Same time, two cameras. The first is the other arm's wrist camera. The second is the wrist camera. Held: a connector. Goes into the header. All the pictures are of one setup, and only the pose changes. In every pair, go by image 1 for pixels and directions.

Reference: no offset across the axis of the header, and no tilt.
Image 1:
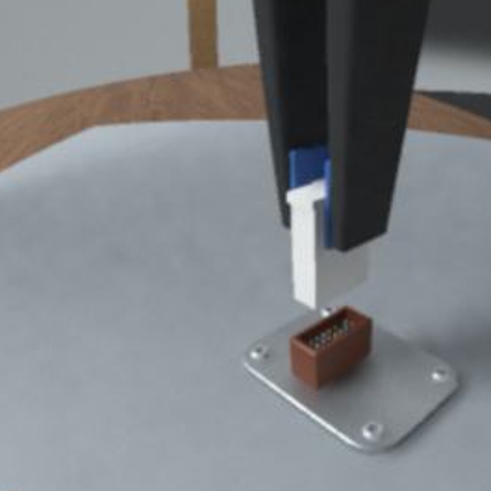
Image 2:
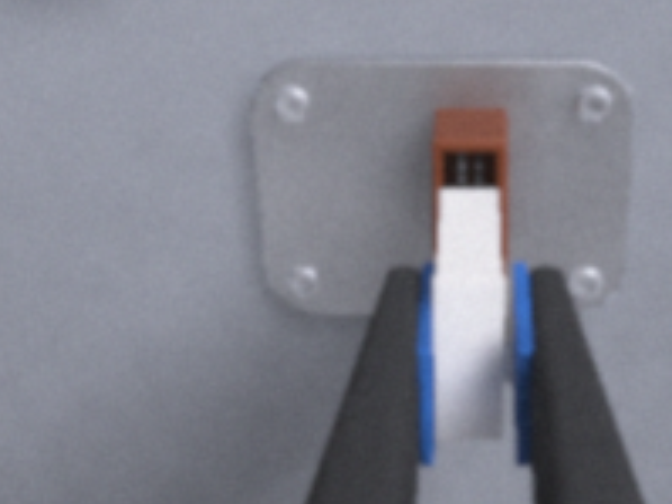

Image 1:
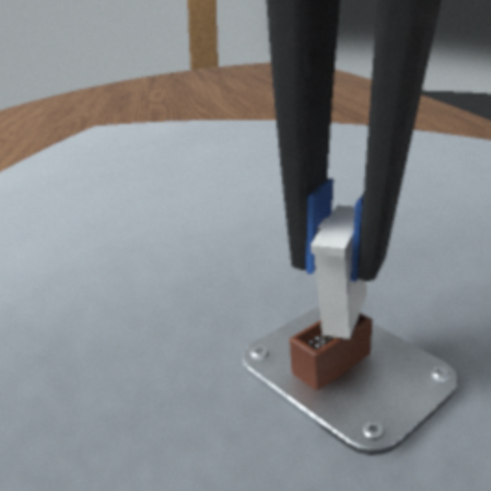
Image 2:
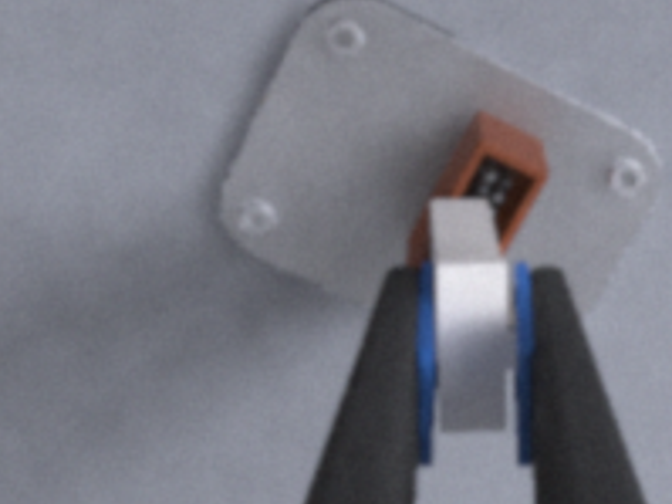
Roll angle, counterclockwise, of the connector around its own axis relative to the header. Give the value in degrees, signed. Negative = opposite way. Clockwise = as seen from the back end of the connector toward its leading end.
28
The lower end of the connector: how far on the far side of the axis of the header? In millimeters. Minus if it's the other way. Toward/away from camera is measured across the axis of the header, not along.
4.0

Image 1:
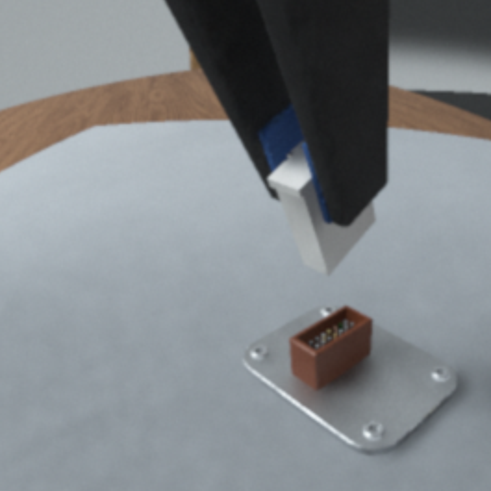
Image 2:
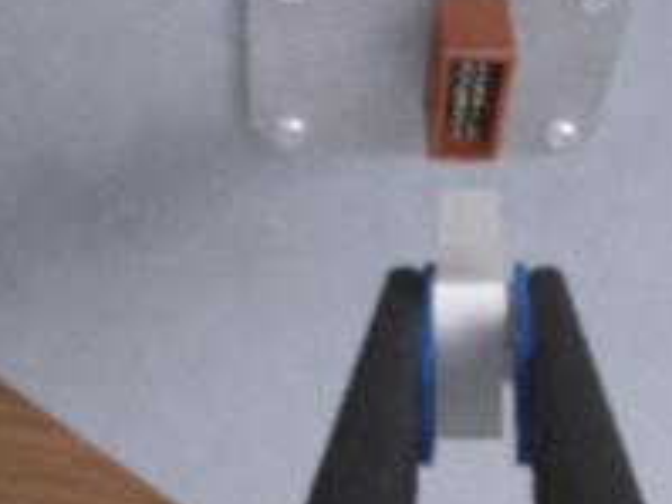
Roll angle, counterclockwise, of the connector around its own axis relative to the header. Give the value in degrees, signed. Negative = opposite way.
6
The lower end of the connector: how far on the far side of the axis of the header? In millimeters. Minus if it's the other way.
-1.6

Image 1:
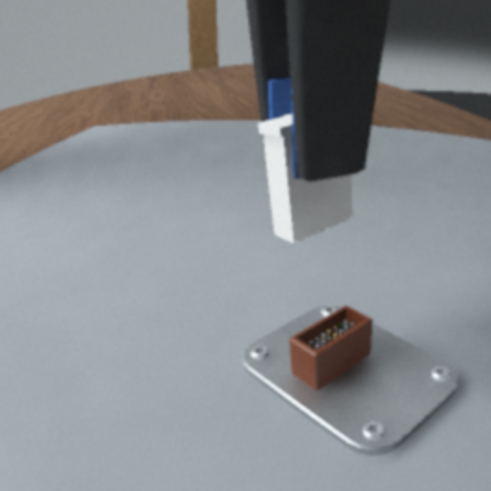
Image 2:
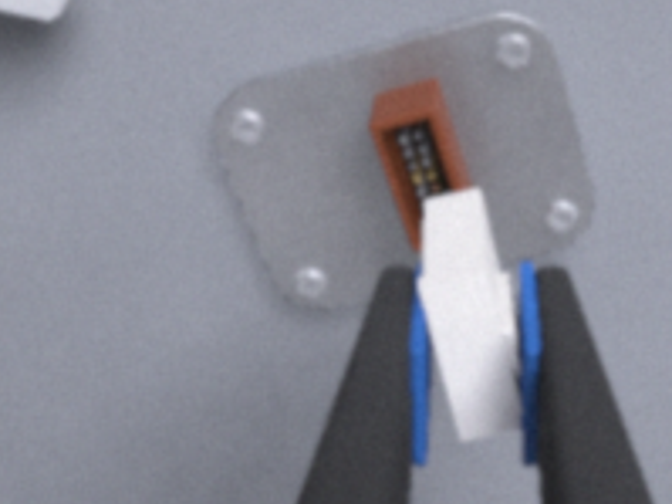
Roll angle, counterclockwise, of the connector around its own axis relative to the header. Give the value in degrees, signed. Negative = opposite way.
-4
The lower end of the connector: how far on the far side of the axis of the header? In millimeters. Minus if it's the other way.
4.8

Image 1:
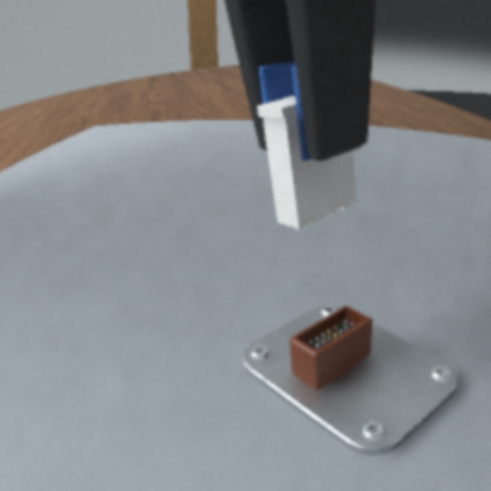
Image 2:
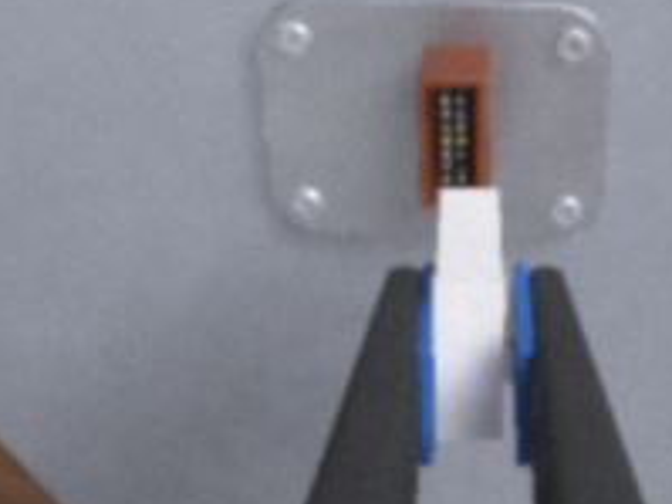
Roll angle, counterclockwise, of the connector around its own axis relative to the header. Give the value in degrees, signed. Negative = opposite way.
0
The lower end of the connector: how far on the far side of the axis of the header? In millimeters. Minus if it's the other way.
3.1
